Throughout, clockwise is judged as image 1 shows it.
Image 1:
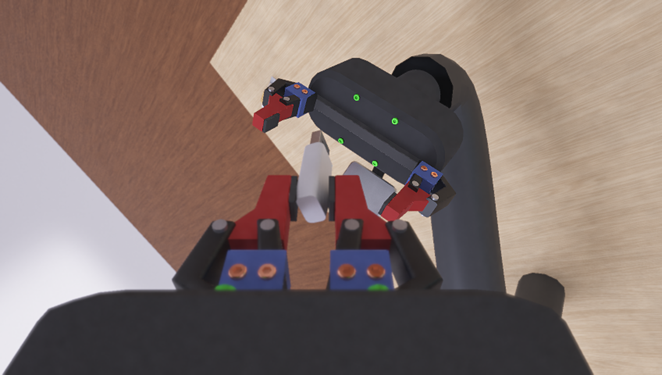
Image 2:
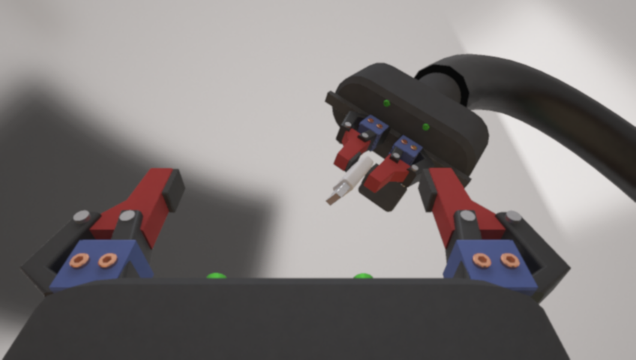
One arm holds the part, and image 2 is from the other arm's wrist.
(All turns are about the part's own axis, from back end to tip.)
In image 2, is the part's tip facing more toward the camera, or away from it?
Toward
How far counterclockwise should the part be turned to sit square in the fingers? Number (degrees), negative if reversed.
-19
